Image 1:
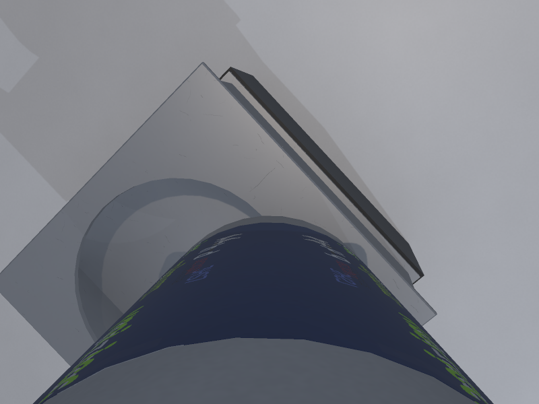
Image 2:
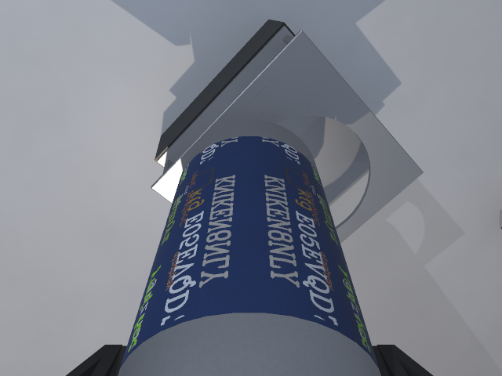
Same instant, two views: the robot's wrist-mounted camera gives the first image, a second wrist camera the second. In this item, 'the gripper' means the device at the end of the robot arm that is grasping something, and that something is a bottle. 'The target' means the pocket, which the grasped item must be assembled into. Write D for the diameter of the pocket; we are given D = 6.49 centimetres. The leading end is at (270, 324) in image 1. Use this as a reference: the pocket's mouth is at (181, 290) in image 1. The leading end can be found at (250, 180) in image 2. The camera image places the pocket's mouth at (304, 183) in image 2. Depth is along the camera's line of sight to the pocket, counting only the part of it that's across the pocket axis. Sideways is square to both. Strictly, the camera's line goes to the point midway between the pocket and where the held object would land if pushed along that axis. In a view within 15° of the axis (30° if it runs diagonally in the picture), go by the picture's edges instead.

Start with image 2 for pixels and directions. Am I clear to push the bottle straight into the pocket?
Not yet. Swing the bottle's tail end 9 degrees to the right and 2 degrees toward the viewer, pivoting on its leading end. Shift the bottle 22.0 mm to the right and 16.0 mm away from the viewer. Then guide it straight in.
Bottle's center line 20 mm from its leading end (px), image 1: (269, 350)
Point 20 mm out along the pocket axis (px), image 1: (156, 317)
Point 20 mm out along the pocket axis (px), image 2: (316, 202)
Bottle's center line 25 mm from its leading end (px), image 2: (250, 212)
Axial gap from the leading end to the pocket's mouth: 6.0 mm
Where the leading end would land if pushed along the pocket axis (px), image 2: (248, 175)
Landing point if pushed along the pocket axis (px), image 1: (273, 315)
